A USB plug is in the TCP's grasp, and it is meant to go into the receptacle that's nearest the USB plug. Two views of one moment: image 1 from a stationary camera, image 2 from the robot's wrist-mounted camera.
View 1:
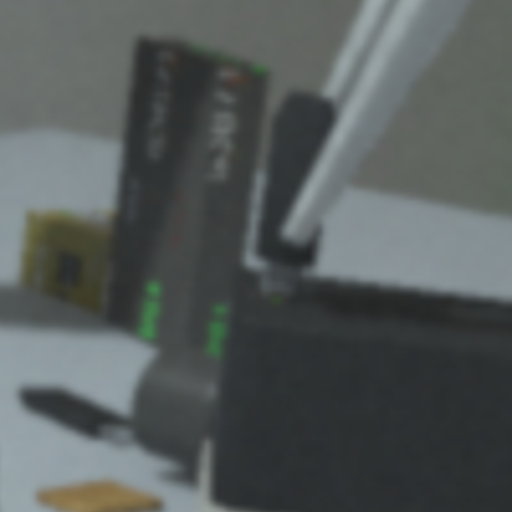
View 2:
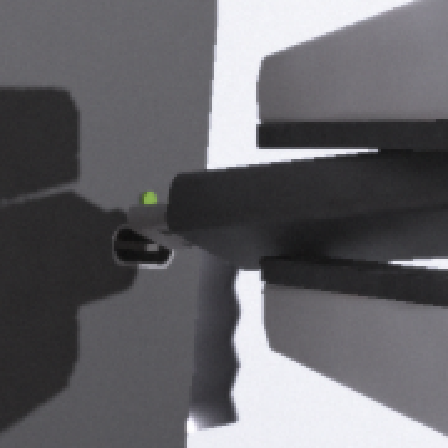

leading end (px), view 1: [279, 291]
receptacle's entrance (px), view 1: [275, 295]
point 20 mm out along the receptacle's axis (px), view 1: [287, 207]
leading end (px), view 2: [151, 228]
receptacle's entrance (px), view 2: [143, 246]
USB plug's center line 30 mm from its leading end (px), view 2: [423, 204]
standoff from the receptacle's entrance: 1.3 mm
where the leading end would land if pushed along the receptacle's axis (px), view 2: [141, 227]
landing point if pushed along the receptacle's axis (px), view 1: [278, 297]
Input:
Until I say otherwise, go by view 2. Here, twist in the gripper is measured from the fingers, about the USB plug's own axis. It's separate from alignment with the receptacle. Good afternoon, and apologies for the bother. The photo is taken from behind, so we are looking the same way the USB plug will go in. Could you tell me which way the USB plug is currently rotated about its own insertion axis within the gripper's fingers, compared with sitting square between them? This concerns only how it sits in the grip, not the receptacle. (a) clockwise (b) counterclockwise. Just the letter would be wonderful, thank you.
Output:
a
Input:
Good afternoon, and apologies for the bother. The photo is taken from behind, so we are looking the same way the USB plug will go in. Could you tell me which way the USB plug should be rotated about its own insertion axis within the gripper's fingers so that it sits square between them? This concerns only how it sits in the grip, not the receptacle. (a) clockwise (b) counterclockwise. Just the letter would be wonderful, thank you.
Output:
b
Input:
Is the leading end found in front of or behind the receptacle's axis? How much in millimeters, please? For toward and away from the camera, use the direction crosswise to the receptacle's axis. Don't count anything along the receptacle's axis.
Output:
in front, 0.6 mm
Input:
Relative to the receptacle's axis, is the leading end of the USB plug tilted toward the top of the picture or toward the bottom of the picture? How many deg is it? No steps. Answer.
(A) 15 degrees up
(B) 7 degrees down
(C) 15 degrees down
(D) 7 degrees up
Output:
B
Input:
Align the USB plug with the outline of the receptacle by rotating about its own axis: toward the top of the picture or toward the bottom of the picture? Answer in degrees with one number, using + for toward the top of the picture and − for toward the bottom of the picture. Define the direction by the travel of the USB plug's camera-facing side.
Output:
-15
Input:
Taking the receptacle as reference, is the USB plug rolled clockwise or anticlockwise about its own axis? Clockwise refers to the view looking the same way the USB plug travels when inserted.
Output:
clockwise
